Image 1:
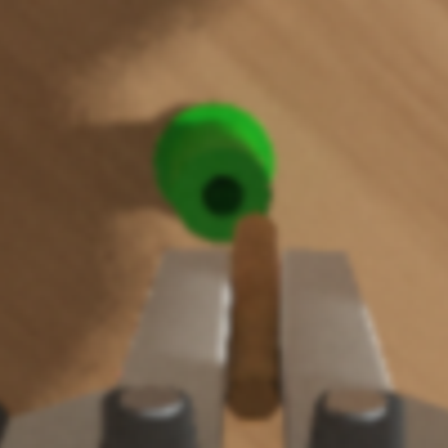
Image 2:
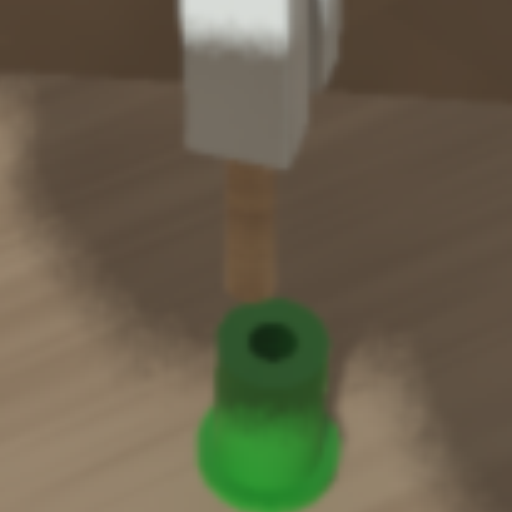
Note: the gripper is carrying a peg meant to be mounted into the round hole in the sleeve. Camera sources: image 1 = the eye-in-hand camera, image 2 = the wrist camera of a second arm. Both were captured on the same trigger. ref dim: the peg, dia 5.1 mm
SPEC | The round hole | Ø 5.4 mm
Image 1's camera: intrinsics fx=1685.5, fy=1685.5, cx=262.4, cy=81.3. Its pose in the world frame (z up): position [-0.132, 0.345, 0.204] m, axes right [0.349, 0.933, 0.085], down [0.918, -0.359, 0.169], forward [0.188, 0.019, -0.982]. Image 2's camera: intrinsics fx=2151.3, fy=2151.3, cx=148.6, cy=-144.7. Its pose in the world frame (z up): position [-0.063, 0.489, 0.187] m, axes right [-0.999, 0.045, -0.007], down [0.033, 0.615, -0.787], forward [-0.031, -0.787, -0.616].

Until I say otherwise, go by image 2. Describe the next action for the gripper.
Swing the peg's back end 5° toward the camera, pivoting on its tip. Move the peg 2 mm right and 3 mm away from the camera. Then slide it straight in.
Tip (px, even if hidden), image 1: (256, 233)
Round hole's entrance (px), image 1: (222, 195)
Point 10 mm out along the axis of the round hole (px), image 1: (228, 215)
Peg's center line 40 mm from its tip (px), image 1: (254, 363)
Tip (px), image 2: (251, 288)
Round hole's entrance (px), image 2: (272, 341)
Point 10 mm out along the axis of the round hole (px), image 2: (275, 280)
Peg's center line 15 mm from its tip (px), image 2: (251, 177)
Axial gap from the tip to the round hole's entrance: 12 mm
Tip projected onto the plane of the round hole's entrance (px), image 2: (248, 360)
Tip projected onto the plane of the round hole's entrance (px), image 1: (248, 209)
